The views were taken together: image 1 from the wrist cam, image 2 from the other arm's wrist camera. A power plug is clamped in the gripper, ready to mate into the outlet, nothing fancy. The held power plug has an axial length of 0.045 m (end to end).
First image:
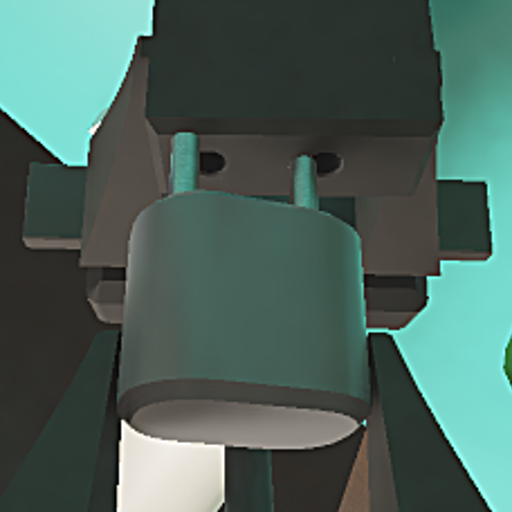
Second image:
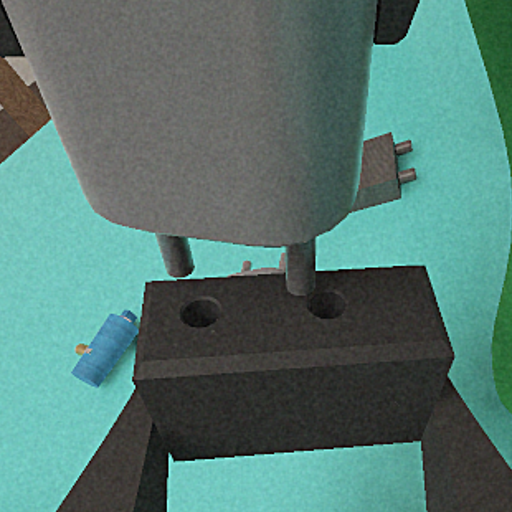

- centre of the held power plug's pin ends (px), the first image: (246, 151)
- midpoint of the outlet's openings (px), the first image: (266, 164)
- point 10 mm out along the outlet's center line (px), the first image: (267, 216)
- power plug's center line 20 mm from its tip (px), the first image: (245, 263)
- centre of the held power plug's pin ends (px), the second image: (240, 279)
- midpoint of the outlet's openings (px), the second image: (264, 307)
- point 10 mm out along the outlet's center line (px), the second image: (259, 256)
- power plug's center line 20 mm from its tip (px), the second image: (222, 157)
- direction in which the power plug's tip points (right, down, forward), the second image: [-0.01, 0.57, 0.82]
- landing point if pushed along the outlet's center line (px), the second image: (241, 285)
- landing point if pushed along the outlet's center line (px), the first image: (246, 144)

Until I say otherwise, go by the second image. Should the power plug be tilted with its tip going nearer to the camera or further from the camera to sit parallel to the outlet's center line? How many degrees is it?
0°

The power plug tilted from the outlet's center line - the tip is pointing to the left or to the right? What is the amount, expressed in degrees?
0°

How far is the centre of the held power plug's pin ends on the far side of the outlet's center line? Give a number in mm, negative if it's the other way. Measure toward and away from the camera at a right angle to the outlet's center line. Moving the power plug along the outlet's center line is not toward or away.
5.2

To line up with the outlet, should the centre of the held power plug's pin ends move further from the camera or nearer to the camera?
nearer

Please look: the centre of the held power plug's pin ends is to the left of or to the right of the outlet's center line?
left

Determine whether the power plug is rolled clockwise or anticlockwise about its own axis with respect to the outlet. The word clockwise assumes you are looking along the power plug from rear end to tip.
clockwise

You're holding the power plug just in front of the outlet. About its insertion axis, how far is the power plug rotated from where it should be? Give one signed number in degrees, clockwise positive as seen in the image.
+16°

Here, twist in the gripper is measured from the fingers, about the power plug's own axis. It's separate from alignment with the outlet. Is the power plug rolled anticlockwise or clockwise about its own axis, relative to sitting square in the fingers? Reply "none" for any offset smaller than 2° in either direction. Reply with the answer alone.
clockwise

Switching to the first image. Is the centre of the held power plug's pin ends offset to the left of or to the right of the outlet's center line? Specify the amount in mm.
3.3 mm left

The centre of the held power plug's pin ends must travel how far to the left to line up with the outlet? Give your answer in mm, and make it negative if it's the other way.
-3.3
